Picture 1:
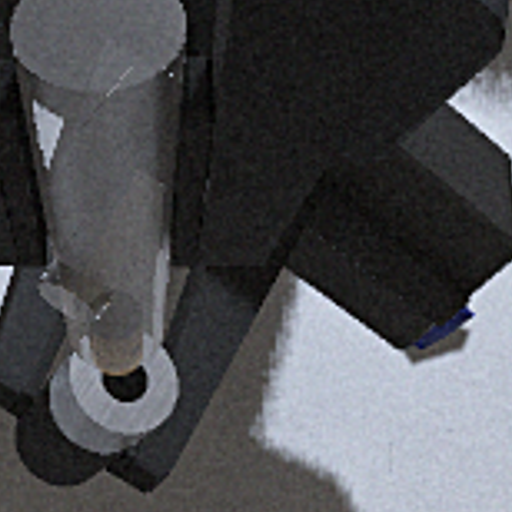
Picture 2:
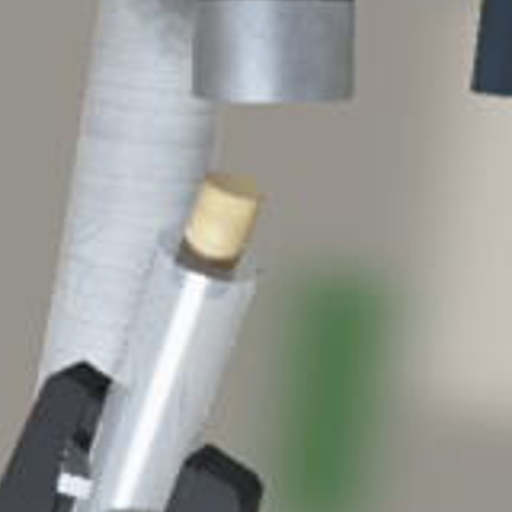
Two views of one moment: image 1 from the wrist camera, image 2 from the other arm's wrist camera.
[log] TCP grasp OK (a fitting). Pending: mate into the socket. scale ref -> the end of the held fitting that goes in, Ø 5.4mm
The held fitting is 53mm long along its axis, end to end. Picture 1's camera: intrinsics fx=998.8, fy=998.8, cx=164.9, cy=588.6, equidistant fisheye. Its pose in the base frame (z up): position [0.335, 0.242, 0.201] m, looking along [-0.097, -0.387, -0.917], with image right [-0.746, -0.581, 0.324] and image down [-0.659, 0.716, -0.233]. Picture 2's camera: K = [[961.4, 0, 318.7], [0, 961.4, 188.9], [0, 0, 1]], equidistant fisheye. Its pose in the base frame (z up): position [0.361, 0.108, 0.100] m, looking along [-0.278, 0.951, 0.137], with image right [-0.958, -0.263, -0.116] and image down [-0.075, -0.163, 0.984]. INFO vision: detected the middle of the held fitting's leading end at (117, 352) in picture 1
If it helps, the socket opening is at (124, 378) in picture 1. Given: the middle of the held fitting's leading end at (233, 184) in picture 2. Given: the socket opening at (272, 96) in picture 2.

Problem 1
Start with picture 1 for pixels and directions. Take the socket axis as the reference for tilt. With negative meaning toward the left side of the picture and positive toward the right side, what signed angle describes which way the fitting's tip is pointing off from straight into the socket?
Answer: +22°
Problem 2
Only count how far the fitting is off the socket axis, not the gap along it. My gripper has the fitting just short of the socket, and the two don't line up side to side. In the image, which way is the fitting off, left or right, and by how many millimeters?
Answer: Left, 4 mm
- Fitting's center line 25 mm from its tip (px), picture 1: (110, 241)
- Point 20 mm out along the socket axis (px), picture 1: (199, 307)
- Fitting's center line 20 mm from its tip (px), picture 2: (168, 372)
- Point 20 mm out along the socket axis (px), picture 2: (269, 330)
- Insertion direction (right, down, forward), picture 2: [0.02, -0.98, -0.17]
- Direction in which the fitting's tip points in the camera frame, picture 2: [0.34, -0.88, -0.34]
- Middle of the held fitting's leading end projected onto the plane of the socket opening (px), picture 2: (234, 93)
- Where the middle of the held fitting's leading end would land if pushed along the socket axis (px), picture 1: (92, 378)
